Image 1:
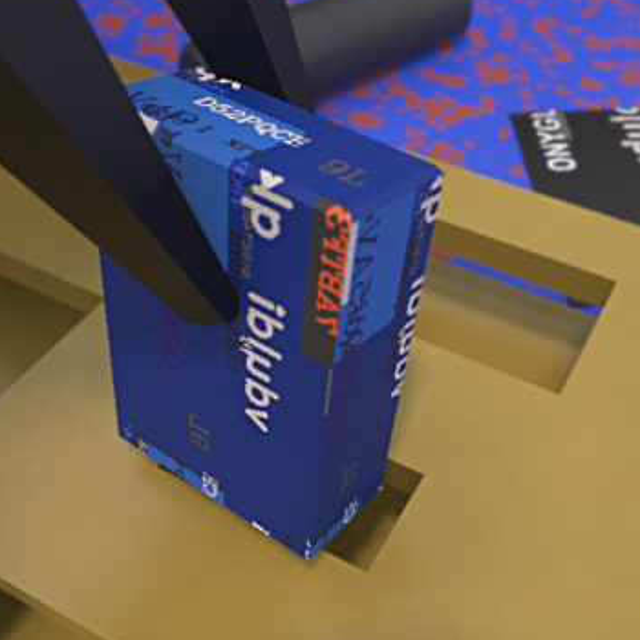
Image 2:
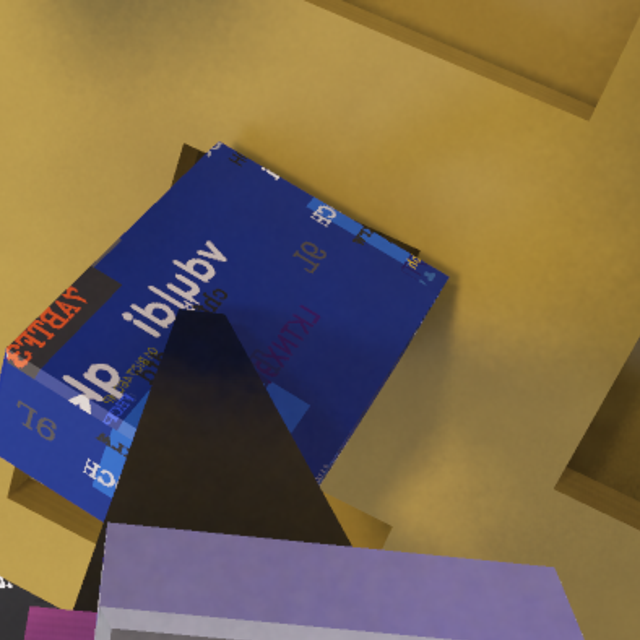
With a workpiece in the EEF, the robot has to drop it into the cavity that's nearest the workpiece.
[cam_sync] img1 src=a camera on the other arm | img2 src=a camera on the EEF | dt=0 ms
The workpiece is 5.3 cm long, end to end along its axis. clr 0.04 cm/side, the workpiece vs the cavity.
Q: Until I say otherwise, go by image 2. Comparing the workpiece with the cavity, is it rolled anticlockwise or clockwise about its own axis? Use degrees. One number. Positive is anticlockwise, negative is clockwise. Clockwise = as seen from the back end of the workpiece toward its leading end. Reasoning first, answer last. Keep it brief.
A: Across its leading end, its midline runs from (210, 189) to (419, 314)
Matched to the cavity, that would run from (207, 200) to (424, 304)
So it's rolled about 6° clockwise
Answer: -6

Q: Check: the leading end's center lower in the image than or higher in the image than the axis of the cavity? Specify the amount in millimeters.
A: 1.6 mm higher

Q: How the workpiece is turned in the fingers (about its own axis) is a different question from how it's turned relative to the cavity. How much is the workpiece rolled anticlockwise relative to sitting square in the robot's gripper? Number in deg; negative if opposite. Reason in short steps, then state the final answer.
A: Across its leading end, its midline runs from (210, 189) to (419, 314)
Square in the fingers, that would run from (204, 217) to (429, 288)
So it's rolled about 16° clockwise
Answer: -16

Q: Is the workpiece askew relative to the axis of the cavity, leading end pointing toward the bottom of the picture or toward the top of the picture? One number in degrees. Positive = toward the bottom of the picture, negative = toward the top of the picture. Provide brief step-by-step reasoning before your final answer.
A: Leading end at (313, 251)
20 mm back along its center line: (252, 327)
If it were straight, that would be at (265, 299)
The difference has a component of 31.8 px toward the bottom of the picture
At about 7.15 px/mm, that's 31.8 / 7.15 = 4.4 mm
Its back end leans asin(4.4 / 20) = 13° that way, so its leading end points toward the top of the picture
Answer: -13

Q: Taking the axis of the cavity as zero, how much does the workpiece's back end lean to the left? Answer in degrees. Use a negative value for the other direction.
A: +6

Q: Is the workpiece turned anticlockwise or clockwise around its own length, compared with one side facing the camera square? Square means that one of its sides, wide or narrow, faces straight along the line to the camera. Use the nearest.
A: Anticlockwise
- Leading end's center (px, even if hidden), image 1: (249, 466)
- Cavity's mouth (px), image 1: (290, 470)
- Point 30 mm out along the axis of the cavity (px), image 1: (268, 342)
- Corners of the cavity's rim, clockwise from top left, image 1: (226, 385), (424, 474), (367, 572), (156, 467)
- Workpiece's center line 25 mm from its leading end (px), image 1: (255, 335)
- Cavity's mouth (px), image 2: (279, 252)
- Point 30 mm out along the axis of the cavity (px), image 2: (199, 327)
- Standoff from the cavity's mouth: 2.1 mm
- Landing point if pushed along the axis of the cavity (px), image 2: (318, 246)
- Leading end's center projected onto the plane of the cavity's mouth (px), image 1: (251, 474)

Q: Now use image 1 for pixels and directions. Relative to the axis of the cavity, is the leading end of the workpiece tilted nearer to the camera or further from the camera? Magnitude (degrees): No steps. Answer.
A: 9° nearer
